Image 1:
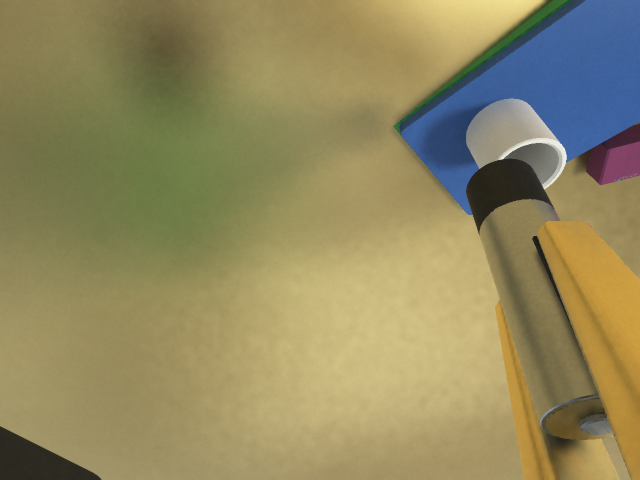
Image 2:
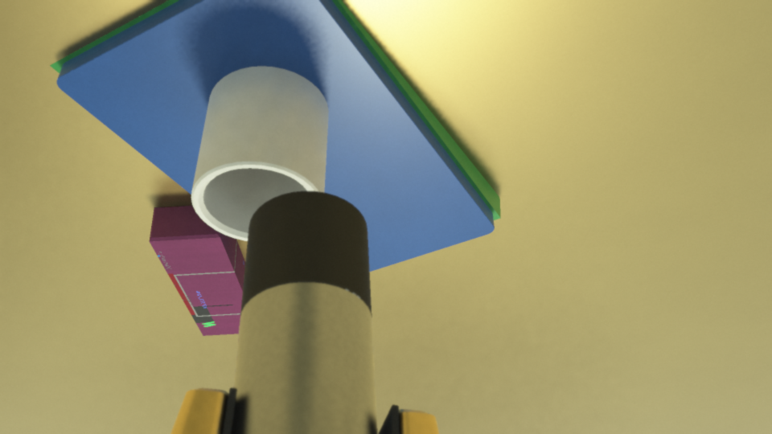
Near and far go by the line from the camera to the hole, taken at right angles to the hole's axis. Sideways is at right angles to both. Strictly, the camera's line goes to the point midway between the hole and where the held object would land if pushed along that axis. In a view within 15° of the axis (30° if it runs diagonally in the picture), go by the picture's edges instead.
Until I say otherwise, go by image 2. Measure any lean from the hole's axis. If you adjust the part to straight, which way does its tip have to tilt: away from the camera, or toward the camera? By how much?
Toward the camera, 6 degrees

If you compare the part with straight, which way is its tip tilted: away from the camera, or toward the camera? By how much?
Away from the camera, 6 degrees

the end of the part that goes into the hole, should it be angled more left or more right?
right

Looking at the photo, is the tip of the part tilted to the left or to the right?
To the left.

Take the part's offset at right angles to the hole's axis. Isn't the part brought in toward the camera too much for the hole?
Yes

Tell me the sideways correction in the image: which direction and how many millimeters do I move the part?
Left, 8.8 mm

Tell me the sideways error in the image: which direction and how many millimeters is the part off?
Right, 8.8 mm
